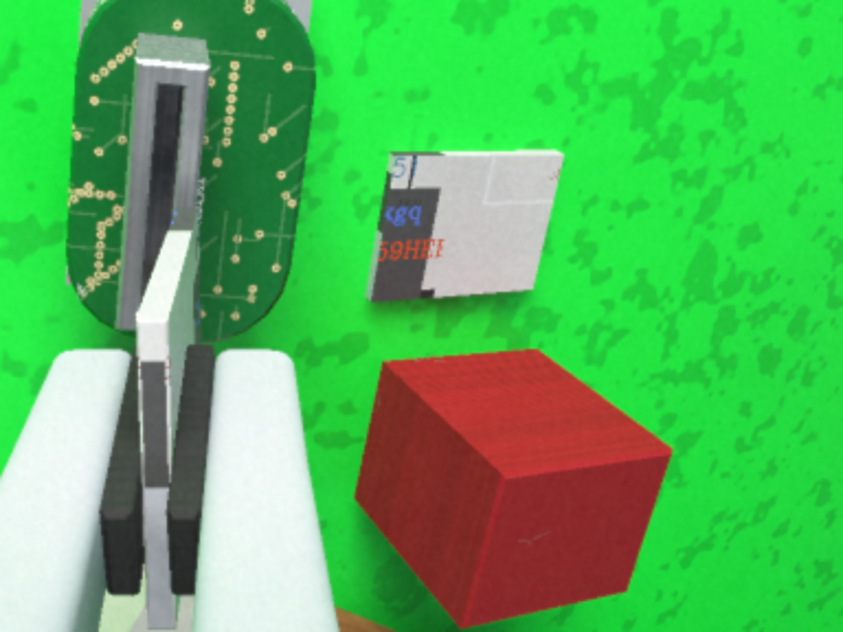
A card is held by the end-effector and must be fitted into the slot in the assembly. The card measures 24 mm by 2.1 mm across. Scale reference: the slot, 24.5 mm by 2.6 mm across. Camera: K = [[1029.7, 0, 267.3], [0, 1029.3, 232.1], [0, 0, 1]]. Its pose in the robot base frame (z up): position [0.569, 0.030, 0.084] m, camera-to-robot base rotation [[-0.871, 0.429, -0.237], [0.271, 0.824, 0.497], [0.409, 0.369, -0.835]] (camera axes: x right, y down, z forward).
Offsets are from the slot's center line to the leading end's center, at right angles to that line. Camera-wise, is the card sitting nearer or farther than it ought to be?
farther
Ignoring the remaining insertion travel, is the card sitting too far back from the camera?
Yes.
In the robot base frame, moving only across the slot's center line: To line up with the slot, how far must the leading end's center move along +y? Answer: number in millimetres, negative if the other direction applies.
-10.7
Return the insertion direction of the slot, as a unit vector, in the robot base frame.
[-0.29, 0.14, -0.95]
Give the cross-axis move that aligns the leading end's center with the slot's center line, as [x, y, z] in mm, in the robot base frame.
[-1.0, -10.7, -1.2]
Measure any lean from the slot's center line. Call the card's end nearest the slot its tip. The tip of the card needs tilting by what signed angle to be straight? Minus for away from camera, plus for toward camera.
+6°
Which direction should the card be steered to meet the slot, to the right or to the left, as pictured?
It should be steered to the left.
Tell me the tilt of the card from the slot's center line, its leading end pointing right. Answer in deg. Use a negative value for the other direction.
5
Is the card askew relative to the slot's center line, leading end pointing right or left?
right
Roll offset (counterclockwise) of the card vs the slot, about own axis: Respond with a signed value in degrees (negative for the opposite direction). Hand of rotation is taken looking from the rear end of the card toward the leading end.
7
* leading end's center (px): (190, 324)
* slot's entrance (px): (160, 204)
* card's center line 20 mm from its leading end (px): (172, 409)
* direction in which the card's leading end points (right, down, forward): [0.00, -0.26, 0.97]
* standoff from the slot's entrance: 6.3 mm
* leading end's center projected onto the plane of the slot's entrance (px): (188, 297)
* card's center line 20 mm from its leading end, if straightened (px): (195, 433)
